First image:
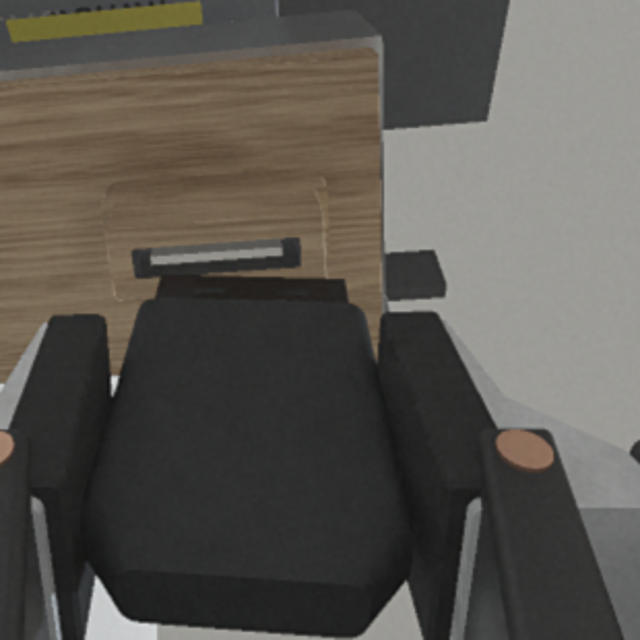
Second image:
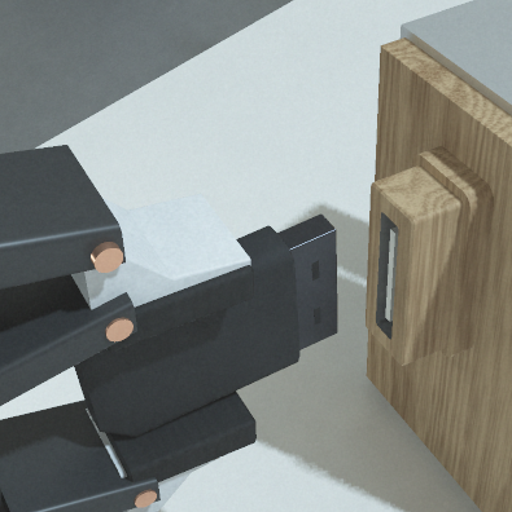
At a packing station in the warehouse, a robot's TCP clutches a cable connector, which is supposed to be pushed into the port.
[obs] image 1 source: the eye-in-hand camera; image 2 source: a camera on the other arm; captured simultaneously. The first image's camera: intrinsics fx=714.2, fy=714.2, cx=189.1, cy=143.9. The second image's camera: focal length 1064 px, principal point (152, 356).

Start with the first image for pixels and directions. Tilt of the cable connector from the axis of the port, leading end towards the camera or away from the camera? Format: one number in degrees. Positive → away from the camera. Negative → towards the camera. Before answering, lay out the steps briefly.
Leading end at (251, 290)
50 mm back along its center line: (240, 597)
If it were straight, that would be at (277, 595)
The difference has a component of 3.1 px away from the camera
At about 8.08 px/mm, that's 3.1 / 8.08 = 0.4 mm
Its tail end leans asin(0.4 / 50) = 0° that way
Final answer: 0
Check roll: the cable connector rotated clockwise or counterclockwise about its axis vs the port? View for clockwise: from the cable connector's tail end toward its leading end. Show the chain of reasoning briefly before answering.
Across its leading end, its midline runs from (161, 287) to (344, 292)
Matched to the port, that would run from (161, 293) to (344, 286)
So it's rolled about 4° clockwise
Final answer: Clockwise
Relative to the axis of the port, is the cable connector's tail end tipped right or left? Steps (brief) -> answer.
Leading end at (251, 290)
50 mm back along its center line: (240, 597)
If it were straight, that would be at (277, 595)
The difference has a component of 37.5 px left
At about 11.29 px/mm, that's 37.5 / 11.29 = 3.3 mm
Its tail end leans asin(3.3 / 50) = 4° that way, so its leading end points right
Final answer: Left
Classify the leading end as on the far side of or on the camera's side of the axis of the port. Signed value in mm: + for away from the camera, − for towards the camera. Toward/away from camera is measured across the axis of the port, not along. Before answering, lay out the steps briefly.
The first image: leading end at (251, 290), port at (216, 258)
The second image: leading end at (330, 275), port at (386, 278)
Let g be the gap along the axis, d the offset away from the first image's camera, and s the offset to the right in the first image
s ≈ 5.5 mm
In the first image it looks 4.8 mm out along the axis: 0.49 g + 0.87 d - 0.04 s = 4.8
In the second image it looks 9.3 mm out along the axis: 0.91 g - 0.28 d - 0.32 s = 9.3
Solving: g = 11.9 mm, d = -0.9 mm
Final answer: -0.9
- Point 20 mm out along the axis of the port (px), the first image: (216, 327)
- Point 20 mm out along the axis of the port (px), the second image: (294, 314)
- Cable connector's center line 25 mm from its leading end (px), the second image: (211, 329)
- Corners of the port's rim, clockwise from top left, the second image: (381, 210), (398, 227), (391, 341), (375, 323)
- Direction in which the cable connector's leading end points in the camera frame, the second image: [0.90, -0.41, 0.17]
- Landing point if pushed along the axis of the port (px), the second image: (385, 254)
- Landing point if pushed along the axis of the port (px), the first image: (248, 252)
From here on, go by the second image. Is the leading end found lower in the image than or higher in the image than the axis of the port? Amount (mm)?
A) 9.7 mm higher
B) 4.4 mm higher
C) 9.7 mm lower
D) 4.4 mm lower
B
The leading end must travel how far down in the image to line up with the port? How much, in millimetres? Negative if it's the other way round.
4.4
